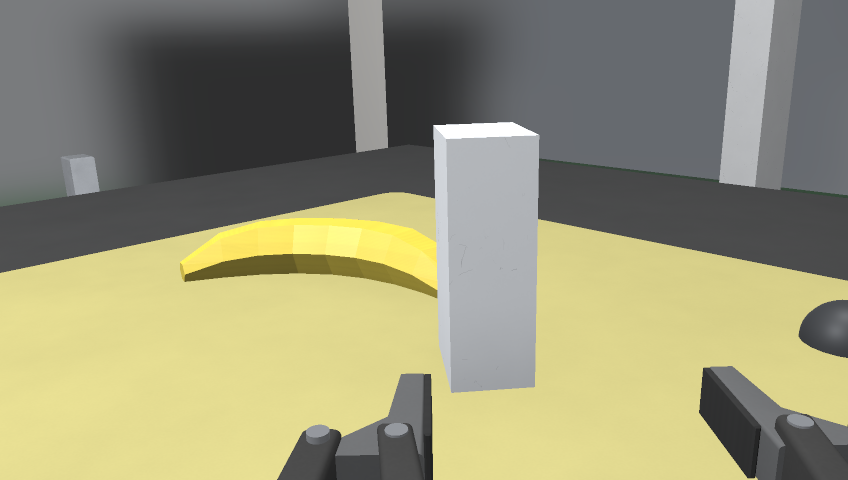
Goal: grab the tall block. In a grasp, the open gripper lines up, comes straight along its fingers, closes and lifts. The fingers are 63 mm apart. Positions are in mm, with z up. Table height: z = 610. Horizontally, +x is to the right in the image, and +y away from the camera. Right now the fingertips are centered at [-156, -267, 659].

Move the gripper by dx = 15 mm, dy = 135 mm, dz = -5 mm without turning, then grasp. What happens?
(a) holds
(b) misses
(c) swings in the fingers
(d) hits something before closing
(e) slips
d

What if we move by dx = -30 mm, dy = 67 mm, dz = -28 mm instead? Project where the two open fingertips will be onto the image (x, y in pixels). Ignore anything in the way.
[343, 374] and [527, 369]

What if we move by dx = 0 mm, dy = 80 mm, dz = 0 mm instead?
[430, 283] and [611, 278]

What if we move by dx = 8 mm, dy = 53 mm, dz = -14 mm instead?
[456, 352] and [656, 347]

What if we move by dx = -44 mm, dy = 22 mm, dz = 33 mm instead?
[256, 241] and [504, 234]

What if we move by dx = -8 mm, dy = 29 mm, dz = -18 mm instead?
[402, 403] and [625, 398]

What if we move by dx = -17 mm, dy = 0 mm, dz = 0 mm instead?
[360, 397] and [628, 391]

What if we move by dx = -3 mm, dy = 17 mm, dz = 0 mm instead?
[421, 363] and [663, 357]
